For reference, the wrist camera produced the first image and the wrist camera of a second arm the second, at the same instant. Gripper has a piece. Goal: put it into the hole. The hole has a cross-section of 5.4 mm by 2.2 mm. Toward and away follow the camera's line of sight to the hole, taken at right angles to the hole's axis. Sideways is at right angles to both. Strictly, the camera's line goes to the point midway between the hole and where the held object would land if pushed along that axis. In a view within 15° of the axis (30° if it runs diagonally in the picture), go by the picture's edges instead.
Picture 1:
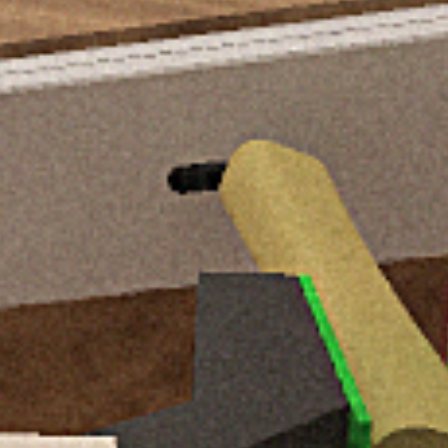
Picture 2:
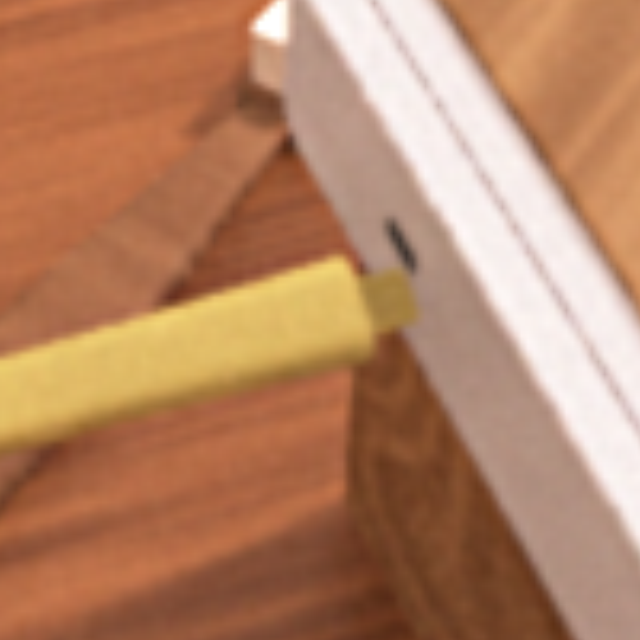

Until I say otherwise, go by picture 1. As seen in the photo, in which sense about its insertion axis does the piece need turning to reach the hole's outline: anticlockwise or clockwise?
anticlockwise
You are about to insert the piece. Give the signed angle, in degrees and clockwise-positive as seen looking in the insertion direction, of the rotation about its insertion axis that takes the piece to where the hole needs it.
-27°
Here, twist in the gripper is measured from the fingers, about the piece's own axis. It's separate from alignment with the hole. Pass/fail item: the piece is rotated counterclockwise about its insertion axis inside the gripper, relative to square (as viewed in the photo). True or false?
False
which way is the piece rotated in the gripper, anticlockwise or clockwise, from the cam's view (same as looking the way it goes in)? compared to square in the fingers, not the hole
clockwise
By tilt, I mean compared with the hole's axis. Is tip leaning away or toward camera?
away
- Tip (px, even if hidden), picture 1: (266, 171)
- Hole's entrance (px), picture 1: (201, 177)
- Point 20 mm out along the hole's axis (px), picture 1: (230, 261)
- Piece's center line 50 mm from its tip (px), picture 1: (383, 391)
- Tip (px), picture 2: (409, 294)
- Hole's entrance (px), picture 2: (401, 245)
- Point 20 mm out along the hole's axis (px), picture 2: (168, 317)
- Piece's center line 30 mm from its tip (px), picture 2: (48, 394)
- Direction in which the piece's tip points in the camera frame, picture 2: [0.91, -0.28, 0.32]
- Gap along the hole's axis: 1.6 mm
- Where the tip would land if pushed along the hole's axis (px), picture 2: (428, 288)
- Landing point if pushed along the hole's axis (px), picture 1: (263, 165)
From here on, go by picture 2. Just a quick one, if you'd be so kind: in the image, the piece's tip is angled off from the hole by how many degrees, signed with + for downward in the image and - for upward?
+2°
